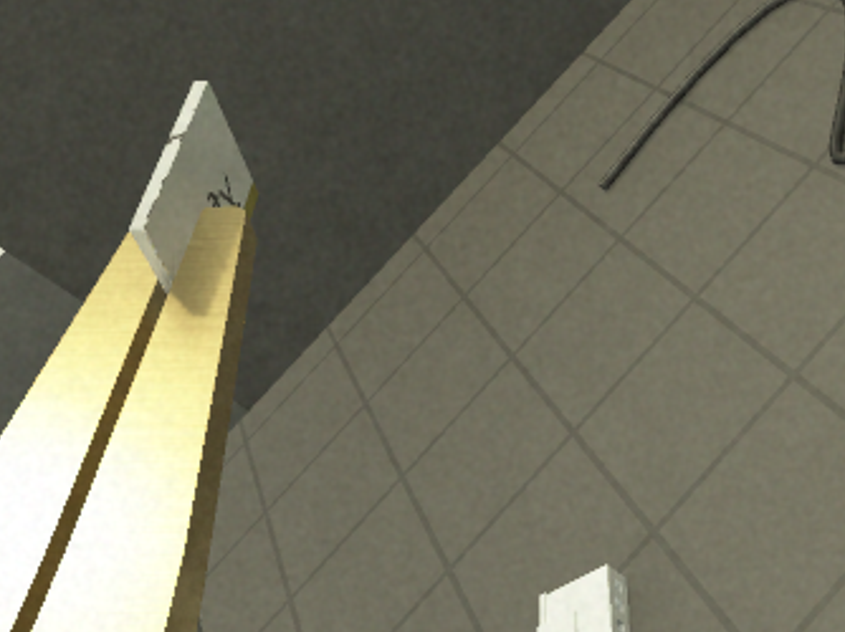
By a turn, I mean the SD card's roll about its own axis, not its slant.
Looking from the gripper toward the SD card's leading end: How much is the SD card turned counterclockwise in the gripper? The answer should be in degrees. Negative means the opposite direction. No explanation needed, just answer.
+3

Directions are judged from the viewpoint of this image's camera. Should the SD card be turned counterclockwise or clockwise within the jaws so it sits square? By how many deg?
Clockwise, 3°

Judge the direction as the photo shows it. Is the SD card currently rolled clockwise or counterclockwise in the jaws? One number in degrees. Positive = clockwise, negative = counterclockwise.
-3

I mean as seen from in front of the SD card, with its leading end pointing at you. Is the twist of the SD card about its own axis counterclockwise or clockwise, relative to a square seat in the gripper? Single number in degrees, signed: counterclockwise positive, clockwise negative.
-3
